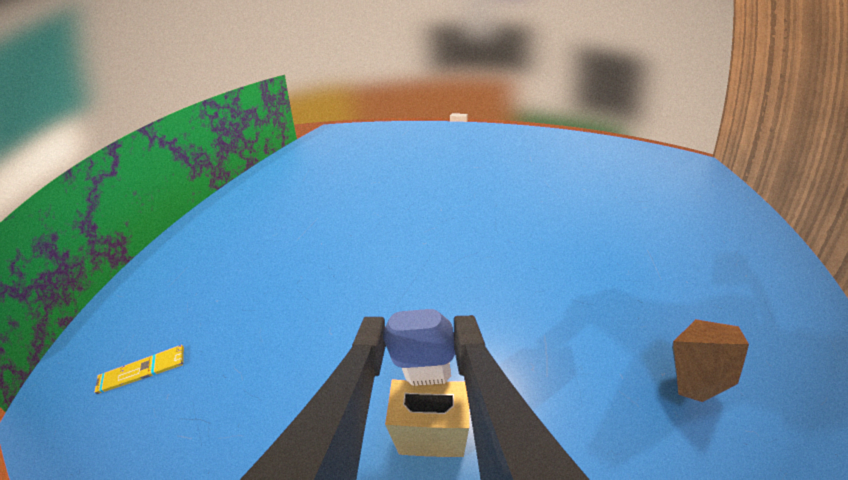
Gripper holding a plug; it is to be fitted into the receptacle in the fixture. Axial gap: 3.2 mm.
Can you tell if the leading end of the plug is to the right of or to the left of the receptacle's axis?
Right

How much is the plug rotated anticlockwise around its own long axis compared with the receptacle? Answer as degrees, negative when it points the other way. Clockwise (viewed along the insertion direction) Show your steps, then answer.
Across its tip, its midline runs from (406, 378) to (451, 375)
Matched to the receptacle, that would run from (406, 376) to (451, 376)
So it's rolled about 5° anticlockwise
=> 5

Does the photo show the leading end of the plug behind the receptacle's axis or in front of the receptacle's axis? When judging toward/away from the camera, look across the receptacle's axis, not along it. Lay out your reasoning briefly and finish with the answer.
Tip at (428, 377), receptacle at (428, 403)
Gap along the axis ≈ 3.2 mm
Pushed straight in, it lands at (428, 380)
Its miss has a component of 22.5 px away from the viewer
Scale that way ≈ 2.15 px/mm
Offset = 22.5 / 2.15 = 10.5 mm
=> Behind

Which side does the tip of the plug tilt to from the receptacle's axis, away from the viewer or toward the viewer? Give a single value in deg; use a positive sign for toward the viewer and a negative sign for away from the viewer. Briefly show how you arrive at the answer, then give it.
If it were straight, the plug would be seen about 30° from end-on
It's seen about 30° from end-on
Its back end leans 30 - 30 = 0°
=> 0

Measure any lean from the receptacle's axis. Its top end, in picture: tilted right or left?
left

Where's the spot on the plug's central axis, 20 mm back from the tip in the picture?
(421, 350)

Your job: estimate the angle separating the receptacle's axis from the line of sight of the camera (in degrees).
25

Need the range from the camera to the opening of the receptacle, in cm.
12.7 cm

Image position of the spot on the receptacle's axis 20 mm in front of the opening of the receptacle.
(425, 379)

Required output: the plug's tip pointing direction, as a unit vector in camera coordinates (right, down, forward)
[0.13, 0.80, 0.59]

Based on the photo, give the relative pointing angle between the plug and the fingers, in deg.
64

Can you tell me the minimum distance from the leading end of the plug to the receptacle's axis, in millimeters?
10.5
